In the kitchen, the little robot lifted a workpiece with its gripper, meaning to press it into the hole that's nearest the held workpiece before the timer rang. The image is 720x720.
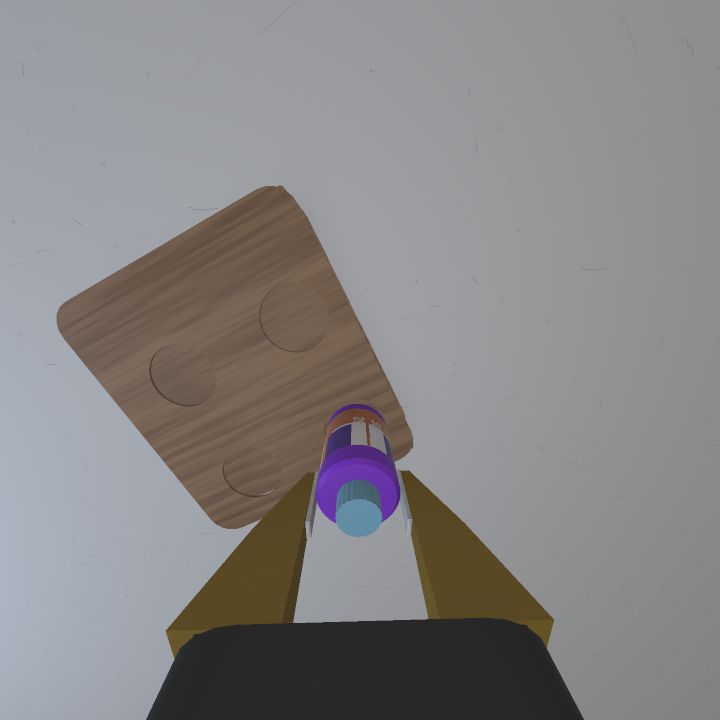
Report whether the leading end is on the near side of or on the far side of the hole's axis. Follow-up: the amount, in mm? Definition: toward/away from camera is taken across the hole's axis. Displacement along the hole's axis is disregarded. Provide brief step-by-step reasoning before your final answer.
Leading end at (356, 429), hole at (354, 426)
Gap along the axis ≈ 0.3 mm
Pushed straight in, it lands at (356, 429)
Its miss has a component of 2.6 px to the far side
Scale that way ≈ 1.32 px/mm
Offset = 2.6 / 1.32 = 2.0 mm
Answer: 2.0 mm to the far side
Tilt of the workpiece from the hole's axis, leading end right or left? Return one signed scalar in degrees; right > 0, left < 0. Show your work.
Leading end at (356, 429)
50 mm back along its center line: (357, 477)
If it were straight, that would be at (357, 478)
The difference has a component of 0.0 px right
At about 1.97 px/mm, that's 0.0 / 1.97 = 0.0 mm
Its back end leans asin(0.0 / 50) = 0° that way
Answer: 0
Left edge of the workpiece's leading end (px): (330, 429)
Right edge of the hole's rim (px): (385, 426)
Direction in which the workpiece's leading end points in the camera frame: [-0.01, -0.28, 0.96]
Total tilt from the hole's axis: 1 degree
